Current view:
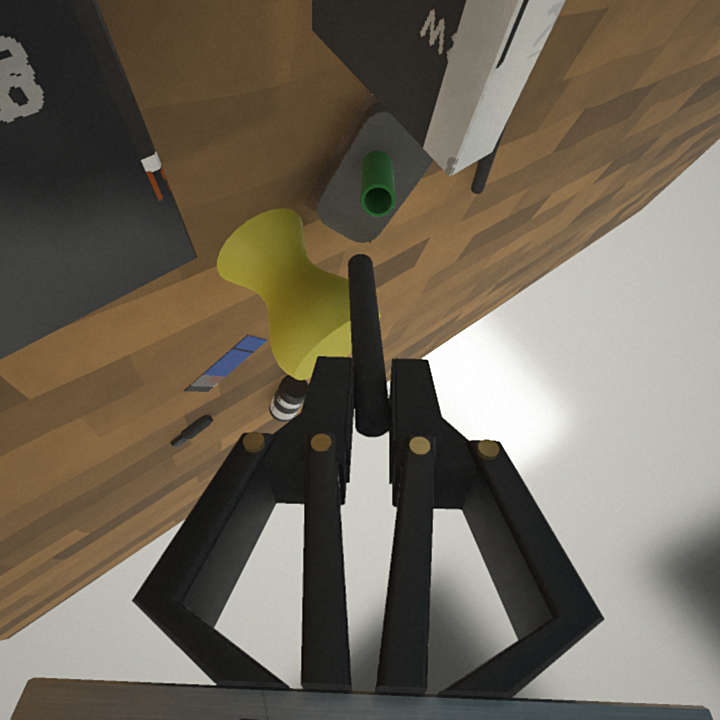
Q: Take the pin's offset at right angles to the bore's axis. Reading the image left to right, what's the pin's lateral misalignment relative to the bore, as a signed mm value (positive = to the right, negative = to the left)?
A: -6.6 mm
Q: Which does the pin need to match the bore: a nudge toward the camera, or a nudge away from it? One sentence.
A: It needs a nudge toward the camera.
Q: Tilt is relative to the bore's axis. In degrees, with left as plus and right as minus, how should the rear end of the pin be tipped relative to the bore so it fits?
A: +4°
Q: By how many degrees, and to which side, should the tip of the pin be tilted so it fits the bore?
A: 4° to the right
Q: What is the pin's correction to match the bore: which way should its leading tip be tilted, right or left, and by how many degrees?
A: Right, 4 degrees
